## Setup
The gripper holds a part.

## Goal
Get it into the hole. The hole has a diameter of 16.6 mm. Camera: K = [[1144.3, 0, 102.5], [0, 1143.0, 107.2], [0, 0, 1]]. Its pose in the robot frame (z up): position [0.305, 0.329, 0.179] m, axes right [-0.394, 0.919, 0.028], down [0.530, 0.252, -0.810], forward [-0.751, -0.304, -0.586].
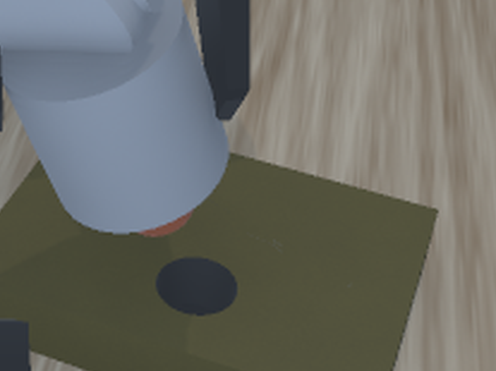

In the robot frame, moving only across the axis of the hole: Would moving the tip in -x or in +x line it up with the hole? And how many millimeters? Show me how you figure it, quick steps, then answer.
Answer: Move right ≈ 8.6 mm, along [-0.29, 0.96, 0.00]
Move away from the camera ≈ -7.3 mm, along [-0.96, -0.29, 0.00]
x: 8.6 × -0.29 + -7.3 × -0.96 = 4.5 mm
Answer: +x, 4.5 mm

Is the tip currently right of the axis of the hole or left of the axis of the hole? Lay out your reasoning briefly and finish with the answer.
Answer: Tip at (160, 209), hole at (196, 285)
Gap along the axis ≈ 12.9 mm
Pushed straight in, it lands at (157, 256)
Its miss has a component of 42.0 px left
Scale that way ≈ 4.9 px/mm
Offset = 42.0 / 4.9 = 8.6 mm
Answer: left

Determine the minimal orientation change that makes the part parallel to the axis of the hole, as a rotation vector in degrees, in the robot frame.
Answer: [-15, -13, 0]

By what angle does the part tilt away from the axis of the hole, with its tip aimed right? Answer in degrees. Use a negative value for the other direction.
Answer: +18

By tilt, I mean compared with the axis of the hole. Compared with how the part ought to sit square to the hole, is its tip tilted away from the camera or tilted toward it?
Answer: Away from the camera

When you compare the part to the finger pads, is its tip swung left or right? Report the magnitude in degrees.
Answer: right, 20°

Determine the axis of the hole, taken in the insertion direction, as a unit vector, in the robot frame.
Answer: [0.00, 0.00, -1.00]

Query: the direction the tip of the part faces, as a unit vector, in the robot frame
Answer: [-0.23, 0.25, -0.94]

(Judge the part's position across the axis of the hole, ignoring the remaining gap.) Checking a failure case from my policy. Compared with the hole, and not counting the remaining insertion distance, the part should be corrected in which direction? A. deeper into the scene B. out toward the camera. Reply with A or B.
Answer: B
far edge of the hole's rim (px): (198, 257)
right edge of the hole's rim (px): (237, 289)
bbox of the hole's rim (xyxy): [155, 257, 237, 315]
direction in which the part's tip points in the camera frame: [0.30, 0.70, 0.65]
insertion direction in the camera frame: [-0.03, 0.81, 0.59]
